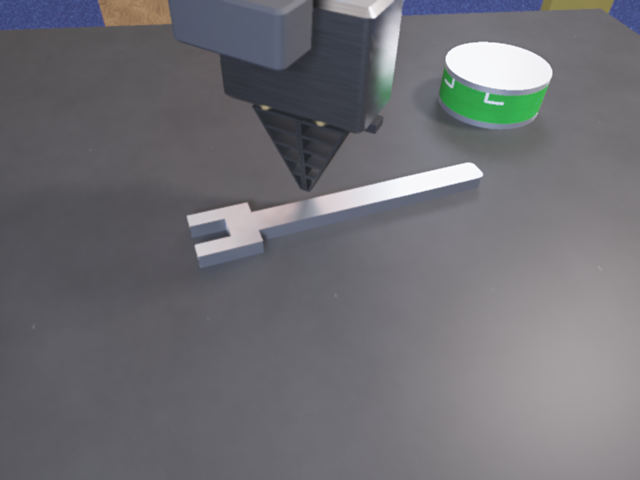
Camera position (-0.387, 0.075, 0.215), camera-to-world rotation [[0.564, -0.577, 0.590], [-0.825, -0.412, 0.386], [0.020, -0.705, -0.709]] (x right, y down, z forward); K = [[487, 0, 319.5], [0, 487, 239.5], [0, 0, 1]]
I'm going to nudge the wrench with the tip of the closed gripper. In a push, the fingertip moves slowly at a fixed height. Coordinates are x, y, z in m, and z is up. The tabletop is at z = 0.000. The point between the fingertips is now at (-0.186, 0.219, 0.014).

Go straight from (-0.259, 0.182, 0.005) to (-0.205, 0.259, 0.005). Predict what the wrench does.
It slides, and turns clockwise by about 30° (seen from above).
